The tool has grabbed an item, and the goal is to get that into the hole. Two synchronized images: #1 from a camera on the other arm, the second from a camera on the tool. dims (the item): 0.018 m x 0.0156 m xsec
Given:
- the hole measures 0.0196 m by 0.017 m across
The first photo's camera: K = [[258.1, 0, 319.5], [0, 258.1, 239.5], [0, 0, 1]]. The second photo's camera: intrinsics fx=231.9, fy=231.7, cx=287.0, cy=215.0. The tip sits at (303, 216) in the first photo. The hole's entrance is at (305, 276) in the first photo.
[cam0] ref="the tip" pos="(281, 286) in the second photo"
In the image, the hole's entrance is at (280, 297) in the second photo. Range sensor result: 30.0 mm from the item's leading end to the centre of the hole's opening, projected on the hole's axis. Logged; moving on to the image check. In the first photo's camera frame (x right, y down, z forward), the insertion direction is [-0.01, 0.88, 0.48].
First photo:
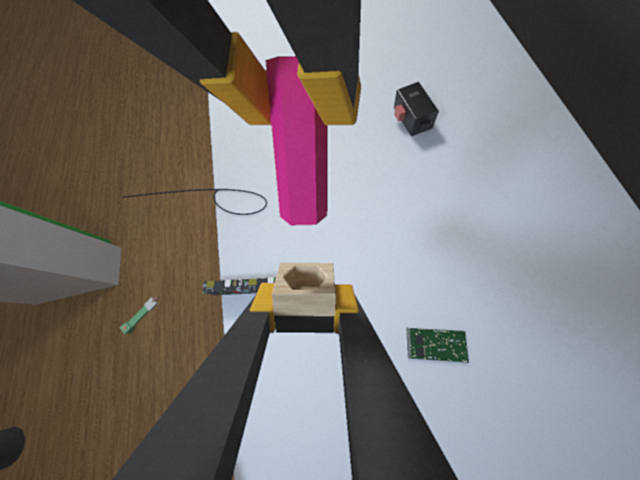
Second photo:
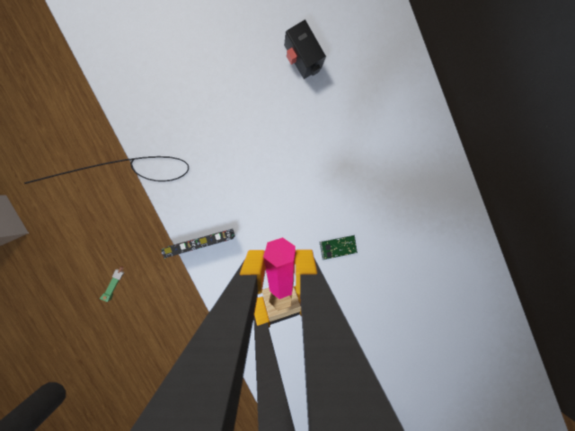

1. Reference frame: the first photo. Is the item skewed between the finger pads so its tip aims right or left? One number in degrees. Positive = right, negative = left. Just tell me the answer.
-1
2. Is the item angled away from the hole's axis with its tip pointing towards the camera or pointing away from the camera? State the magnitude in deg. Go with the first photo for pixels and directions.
0°
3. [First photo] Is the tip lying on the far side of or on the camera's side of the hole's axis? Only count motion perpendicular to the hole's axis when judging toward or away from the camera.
camera's side
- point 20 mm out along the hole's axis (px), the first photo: (304, 236)
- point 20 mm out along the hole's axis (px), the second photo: (280, 288)
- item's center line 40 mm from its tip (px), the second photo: (280, 259)
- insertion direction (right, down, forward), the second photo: [-0.02, 0.62, 0.78]
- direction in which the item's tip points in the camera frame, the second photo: [0.00, 0.62, 0.79]
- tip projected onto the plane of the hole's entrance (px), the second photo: (282, 301)
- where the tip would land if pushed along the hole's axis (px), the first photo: (305, 280)
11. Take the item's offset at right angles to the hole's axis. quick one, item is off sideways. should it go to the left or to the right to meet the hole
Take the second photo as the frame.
to the left
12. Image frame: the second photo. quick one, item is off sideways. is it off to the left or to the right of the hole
to the right
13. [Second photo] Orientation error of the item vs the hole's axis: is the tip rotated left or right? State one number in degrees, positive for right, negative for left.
1
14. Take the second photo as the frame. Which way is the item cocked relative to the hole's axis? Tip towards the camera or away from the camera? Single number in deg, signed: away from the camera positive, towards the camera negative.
0
